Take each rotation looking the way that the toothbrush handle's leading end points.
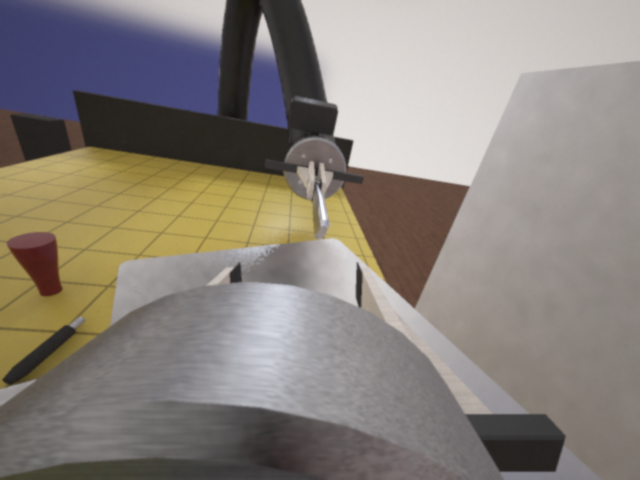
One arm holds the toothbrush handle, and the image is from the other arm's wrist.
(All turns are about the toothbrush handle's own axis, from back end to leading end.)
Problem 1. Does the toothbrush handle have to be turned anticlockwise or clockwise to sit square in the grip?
clockwise
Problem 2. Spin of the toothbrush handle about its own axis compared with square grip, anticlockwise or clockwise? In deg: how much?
14° anticlockwise
